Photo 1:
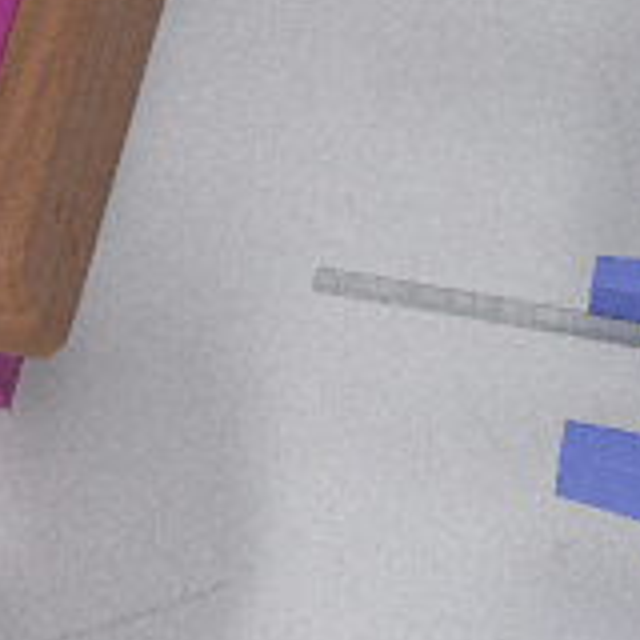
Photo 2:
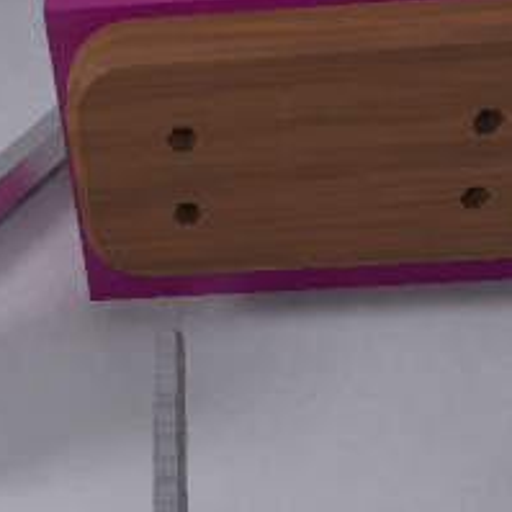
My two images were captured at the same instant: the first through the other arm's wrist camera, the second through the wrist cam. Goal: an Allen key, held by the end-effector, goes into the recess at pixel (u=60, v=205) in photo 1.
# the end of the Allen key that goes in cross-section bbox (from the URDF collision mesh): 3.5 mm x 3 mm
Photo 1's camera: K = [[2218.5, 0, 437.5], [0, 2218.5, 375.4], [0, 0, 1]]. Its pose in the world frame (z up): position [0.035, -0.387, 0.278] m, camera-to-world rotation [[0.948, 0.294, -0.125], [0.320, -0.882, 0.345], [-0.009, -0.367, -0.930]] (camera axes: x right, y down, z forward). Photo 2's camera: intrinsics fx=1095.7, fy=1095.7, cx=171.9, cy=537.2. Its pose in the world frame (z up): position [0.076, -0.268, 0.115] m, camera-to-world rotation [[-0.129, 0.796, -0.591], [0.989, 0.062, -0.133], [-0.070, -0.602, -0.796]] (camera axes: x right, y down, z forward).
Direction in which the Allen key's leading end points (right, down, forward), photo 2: [-0.01, -0.80, 0.60]
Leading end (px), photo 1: x=316, y=278
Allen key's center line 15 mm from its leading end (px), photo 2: x=169, y=434
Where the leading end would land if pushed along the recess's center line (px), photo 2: x=170, y=168
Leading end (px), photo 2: x=169, y=336
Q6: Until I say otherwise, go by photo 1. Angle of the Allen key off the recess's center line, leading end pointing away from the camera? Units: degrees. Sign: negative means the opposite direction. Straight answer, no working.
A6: 0
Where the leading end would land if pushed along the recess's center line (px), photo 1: x=61, y=232
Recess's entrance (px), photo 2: x=182, y=141
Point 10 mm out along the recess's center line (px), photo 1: x=139, y=219
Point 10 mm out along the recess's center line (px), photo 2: x=182, y=187
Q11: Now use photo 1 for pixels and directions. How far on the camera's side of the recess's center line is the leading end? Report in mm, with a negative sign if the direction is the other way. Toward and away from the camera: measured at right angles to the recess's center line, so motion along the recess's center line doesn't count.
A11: -2.9
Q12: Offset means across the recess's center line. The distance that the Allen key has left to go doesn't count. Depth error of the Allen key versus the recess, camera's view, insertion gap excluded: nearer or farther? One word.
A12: farther
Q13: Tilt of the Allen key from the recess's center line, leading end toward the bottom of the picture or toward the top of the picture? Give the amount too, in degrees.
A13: 0°
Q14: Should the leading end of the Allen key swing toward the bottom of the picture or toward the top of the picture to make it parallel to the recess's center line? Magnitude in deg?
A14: 0°
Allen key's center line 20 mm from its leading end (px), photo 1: x=476, y=306
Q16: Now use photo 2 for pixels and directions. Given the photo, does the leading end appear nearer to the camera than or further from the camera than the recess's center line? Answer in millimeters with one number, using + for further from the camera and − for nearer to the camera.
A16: 4.1
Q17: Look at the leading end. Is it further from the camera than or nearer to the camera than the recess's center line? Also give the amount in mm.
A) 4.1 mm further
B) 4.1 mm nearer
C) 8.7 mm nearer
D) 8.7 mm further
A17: A
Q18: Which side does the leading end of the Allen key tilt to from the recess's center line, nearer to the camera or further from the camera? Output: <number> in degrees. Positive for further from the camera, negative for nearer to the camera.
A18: 0
